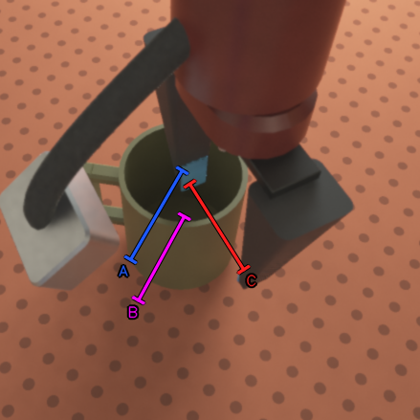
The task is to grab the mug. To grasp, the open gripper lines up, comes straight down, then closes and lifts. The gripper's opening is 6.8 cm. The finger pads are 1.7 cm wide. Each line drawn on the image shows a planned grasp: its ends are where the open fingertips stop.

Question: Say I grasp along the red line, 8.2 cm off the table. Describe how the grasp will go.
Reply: It's held firmly, and lifts cleanly.
